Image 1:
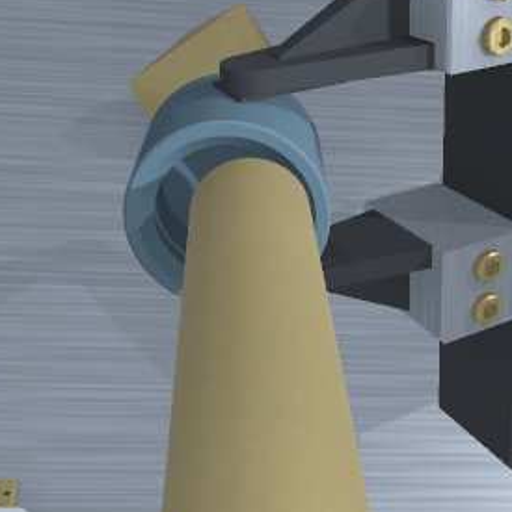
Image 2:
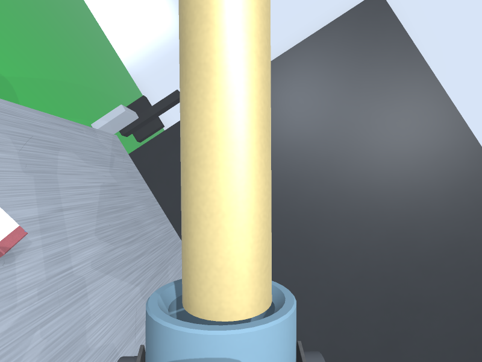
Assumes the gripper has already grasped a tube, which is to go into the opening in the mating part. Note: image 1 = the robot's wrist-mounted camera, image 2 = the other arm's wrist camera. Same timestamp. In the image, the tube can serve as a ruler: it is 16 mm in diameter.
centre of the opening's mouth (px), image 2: (222, 295)
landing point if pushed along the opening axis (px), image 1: (250, 212)
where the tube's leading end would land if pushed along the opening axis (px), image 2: (227, 301)

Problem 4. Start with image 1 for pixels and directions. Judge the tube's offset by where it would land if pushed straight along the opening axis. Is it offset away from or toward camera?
Toward

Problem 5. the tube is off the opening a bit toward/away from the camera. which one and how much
toward, 1.4 mm
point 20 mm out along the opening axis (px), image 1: (220, 291)
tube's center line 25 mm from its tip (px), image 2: (226, 160)

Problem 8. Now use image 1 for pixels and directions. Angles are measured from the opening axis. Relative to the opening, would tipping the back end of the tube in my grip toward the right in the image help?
No

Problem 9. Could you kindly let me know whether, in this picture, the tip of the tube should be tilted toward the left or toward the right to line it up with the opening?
The tip should be tilted toward the right.
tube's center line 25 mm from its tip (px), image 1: (255, 309)
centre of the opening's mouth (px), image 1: (227, 219)
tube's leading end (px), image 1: (250, 213)
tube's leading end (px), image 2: (227, 299)
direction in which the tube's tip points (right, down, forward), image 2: [0.01, 1.00, 0.02]
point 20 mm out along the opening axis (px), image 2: (222, 190)
